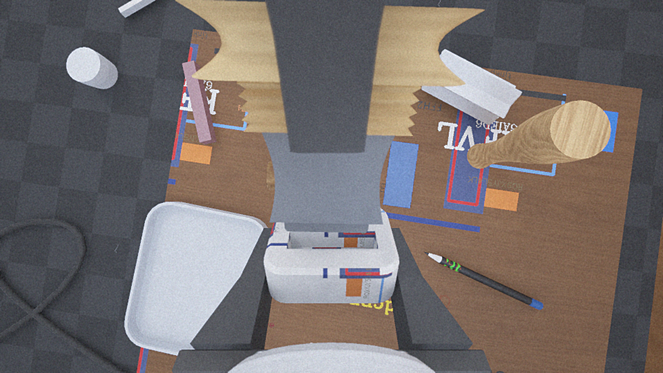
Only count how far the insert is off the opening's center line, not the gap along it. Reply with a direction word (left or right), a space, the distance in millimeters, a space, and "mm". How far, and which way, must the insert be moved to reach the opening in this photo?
right 2.1 mm

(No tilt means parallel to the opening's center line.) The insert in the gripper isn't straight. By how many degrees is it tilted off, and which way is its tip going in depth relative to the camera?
1.5°, tip toward the camera

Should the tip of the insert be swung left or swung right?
It should be swung right.

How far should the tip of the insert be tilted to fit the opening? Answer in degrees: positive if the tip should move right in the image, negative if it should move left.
+1.5°

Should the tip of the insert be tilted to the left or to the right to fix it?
The tip should be tilted to the right.
